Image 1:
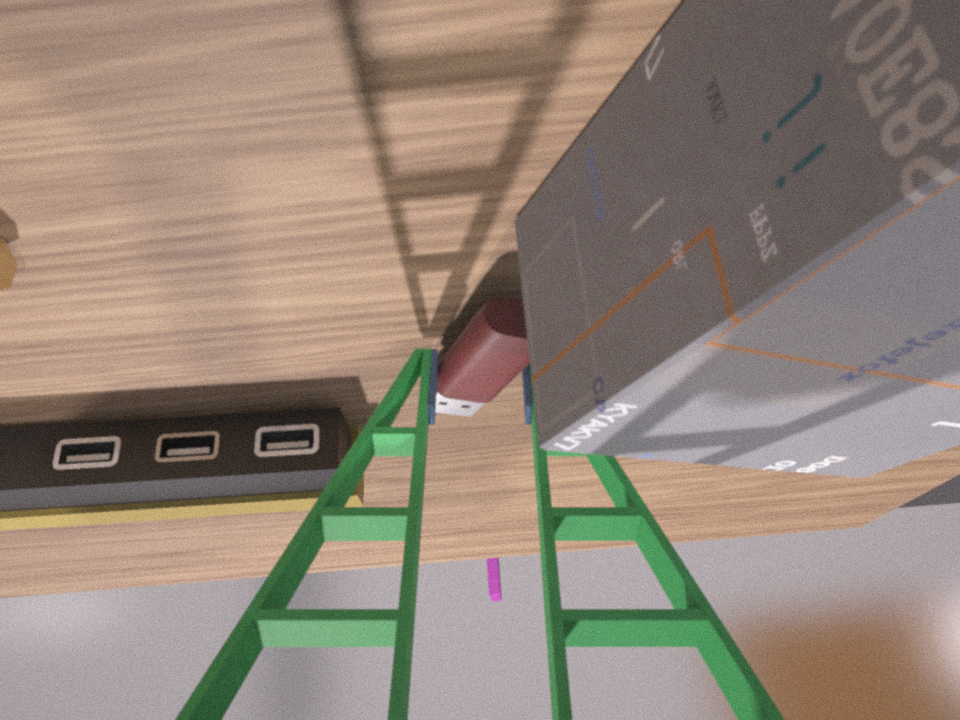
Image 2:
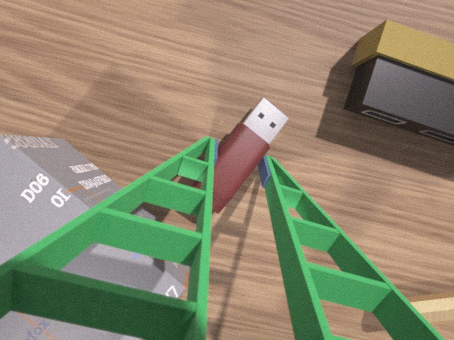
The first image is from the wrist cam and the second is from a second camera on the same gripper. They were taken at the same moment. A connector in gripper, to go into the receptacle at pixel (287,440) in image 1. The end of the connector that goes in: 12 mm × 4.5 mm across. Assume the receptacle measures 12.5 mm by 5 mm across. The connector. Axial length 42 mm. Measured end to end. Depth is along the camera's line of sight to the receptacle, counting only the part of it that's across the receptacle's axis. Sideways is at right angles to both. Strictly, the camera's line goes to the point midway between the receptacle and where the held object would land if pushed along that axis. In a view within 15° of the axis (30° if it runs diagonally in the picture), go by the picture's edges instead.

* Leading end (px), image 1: x=446, y=404
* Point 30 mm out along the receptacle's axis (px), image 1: x=249, y=388
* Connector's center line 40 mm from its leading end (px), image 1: x=515, y=325
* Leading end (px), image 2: x=275, y=108
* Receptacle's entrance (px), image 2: x=383, y=117
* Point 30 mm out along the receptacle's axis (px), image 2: x=357, y=196
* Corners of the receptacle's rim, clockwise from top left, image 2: x=363, y=112, x=370, y=111, x=403, y=122, x=395, y=123
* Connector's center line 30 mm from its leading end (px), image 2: x=224, y=174
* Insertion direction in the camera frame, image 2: [0.30, -0.95, -0.04]
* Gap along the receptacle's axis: 8 mm
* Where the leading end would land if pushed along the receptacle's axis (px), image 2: x=282, y=85
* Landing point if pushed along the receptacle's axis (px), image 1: x=448, y=418
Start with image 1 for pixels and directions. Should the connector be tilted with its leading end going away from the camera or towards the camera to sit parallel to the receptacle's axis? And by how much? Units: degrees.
Towards, 9°
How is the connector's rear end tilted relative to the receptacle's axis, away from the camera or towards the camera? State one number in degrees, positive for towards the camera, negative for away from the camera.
9
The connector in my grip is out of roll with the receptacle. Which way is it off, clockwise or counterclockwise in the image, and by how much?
Clockwise, by 4°.
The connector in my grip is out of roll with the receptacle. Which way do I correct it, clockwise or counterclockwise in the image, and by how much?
Counterclockwise, by 4°.
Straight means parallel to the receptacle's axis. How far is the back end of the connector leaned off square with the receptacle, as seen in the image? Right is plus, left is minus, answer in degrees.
18°
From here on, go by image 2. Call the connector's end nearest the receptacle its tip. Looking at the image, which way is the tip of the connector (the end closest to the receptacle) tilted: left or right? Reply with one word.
right
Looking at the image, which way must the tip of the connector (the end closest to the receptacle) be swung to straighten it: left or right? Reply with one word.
left
